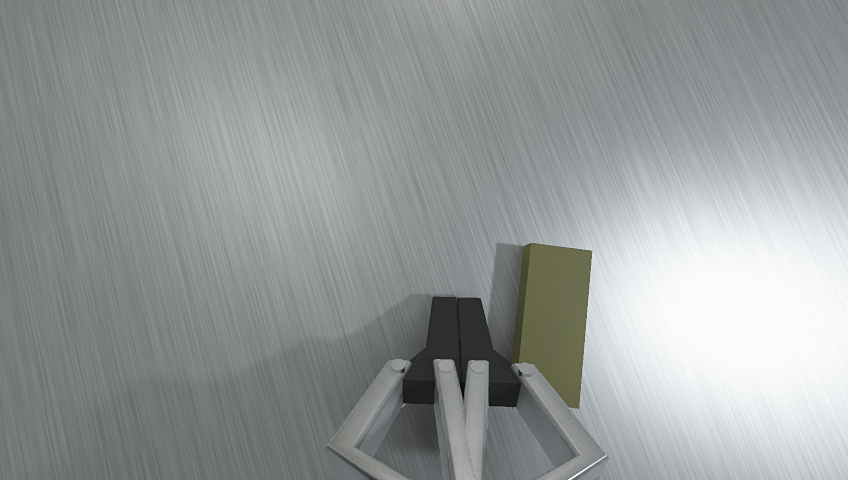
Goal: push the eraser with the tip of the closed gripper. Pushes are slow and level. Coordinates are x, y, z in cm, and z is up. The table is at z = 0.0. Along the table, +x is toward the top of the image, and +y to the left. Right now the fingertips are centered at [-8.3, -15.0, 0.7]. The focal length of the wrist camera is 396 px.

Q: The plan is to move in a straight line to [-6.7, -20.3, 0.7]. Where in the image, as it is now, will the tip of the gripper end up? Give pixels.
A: [584, 268]

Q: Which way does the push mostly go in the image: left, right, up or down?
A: right

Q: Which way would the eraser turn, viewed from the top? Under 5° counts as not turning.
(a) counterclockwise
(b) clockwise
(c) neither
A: b
